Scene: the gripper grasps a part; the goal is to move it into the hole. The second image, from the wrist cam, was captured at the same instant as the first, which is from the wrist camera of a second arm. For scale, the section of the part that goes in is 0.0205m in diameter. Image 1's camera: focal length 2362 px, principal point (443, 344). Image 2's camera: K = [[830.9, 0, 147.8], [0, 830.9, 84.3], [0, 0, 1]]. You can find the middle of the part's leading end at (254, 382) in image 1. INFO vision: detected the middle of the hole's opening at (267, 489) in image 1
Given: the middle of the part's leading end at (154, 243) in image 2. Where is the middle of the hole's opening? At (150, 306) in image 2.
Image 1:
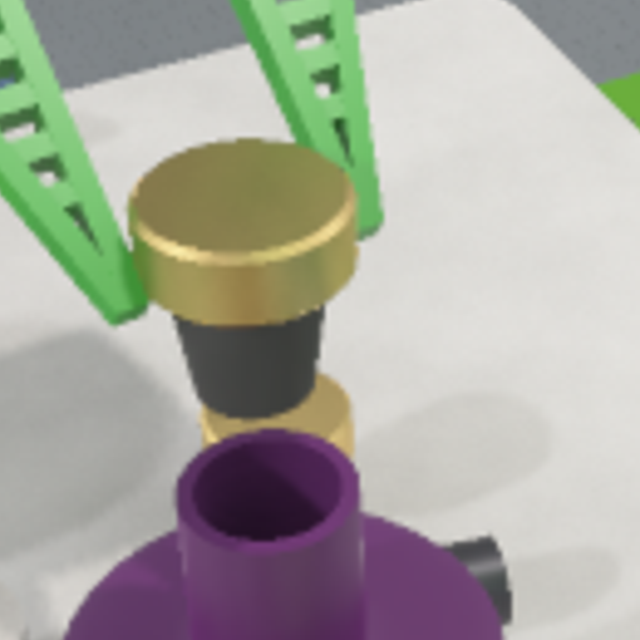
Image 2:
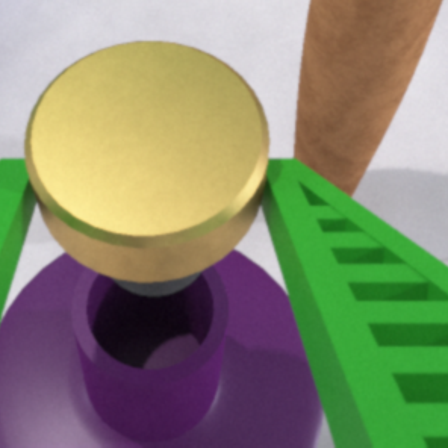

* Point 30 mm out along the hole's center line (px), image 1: (253, 318)
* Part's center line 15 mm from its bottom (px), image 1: (247, 289)
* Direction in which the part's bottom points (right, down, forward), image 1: [0.01, 0.81, 0.59]
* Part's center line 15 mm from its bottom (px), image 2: (150, 192)
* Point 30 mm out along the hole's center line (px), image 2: (147, 212)
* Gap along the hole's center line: 20 mm
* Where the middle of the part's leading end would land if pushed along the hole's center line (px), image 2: (155, 301)
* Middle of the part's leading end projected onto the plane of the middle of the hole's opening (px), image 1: (264, 494)
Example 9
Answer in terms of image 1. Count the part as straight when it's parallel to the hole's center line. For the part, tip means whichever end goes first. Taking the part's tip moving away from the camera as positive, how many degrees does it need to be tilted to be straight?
3°
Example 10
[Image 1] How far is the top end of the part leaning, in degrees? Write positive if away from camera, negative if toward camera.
+3°
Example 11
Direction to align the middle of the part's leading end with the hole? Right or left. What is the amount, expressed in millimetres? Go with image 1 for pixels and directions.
1 mm right
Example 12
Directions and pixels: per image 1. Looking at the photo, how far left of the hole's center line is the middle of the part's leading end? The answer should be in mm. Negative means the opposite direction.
+1
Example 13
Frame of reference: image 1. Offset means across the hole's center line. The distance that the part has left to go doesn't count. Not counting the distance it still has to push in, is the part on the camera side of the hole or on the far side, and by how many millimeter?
On the camera side, 1 mm.
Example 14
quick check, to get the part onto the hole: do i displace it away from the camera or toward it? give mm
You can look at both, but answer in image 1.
away from the camera, 1 mm
